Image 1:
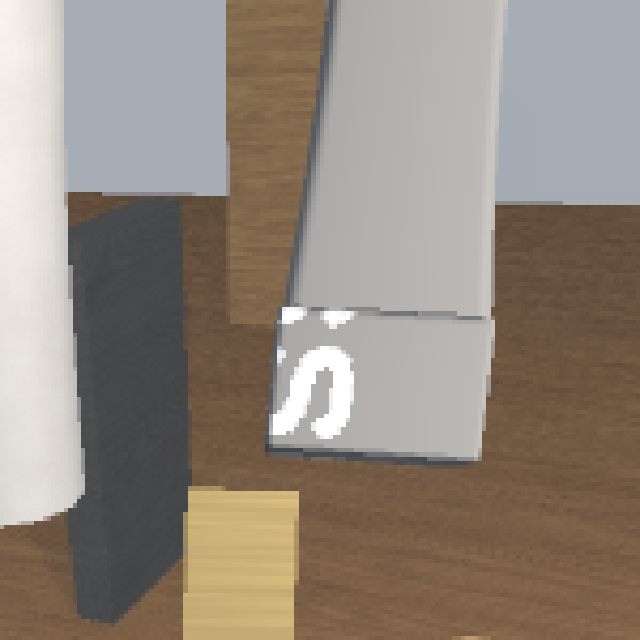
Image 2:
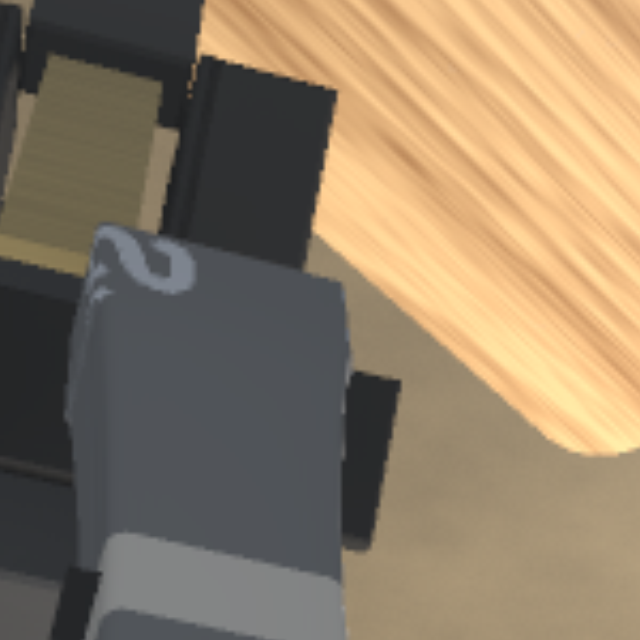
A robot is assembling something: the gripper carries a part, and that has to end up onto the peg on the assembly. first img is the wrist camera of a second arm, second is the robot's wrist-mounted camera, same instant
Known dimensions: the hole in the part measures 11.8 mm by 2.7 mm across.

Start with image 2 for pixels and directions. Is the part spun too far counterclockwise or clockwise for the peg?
Clockwise
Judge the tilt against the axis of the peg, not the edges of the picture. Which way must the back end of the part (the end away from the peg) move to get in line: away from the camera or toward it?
Toward it
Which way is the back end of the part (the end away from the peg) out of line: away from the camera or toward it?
Away from the camera
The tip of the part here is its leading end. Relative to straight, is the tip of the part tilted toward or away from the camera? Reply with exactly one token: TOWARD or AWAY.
TOWARD
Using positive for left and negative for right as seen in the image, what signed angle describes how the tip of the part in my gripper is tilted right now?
3°
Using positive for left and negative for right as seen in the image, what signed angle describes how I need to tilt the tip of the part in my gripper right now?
-3°
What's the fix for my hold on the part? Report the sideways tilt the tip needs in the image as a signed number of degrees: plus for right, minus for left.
3°
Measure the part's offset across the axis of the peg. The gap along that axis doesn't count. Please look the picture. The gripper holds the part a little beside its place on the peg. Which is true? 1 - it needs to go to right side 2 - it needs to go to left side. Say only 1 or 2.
2
